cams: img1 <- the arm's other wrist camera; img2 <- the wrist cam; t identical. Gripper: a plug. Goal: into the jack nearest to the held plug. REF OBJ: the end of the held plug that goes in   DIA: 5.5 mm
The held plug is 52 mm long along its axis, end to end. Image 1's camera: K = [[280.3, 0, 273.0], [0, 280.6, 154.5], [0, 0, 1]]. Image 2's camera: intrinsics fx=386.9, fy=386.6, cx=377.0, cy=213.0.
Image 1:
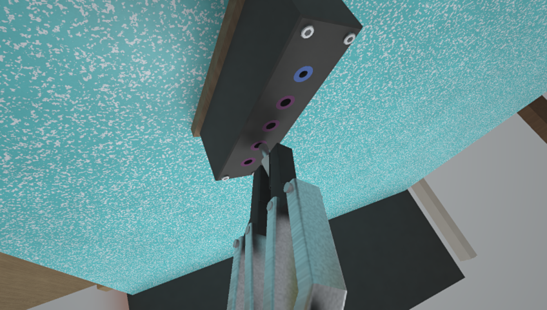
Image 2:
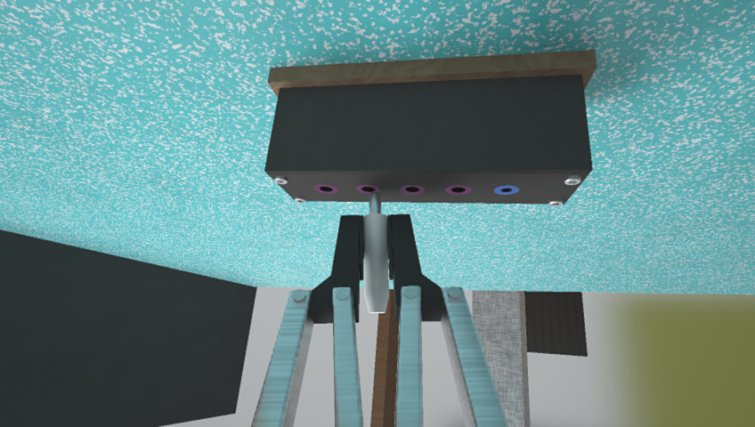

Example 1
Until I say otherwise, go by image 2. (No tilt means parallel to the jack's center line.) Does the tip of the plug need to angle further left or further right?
Further right

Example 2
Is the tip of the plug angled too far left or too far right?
Too far left

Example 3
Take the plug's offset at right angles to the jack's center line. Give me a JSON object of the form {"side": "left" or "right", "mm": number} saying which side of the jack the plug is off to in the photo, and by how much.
{"side": "right", "mm": 3.1}
